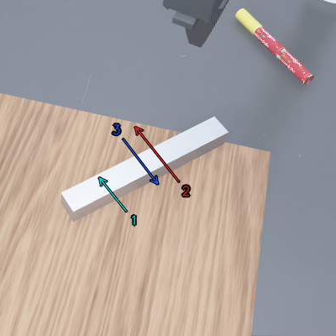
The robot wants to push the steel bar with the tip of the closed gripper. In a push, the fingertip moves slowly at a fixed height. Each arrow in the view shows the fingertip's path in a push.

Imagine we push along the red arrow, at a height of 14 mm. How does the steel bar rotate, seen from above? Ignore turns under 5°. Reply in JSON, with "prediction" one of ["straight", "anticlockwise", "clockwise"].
{"prediction": "anticlockwise"}
